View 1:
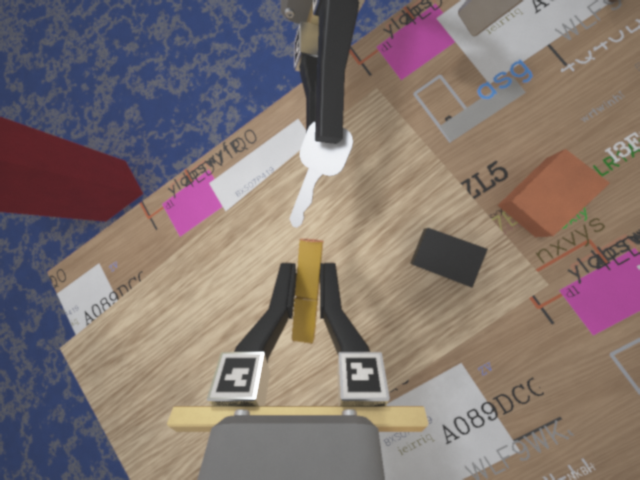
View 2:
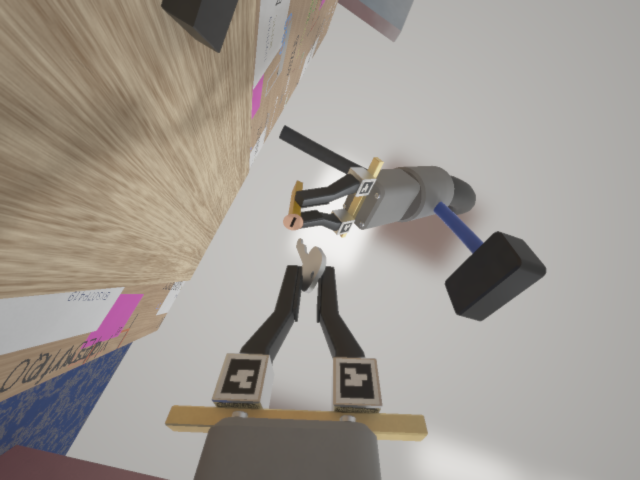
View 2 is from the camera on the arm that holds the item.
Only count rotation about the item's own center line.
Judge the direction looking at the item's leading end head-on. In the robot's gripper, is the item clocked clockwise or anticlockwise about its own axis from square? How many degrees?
anticlockwise, 28 degrees
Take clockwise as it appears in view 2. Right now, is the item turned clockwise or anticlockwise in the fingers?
clockwise
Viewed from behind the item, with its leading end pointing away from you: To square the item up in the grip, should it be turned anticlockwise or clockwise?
anticlockwise
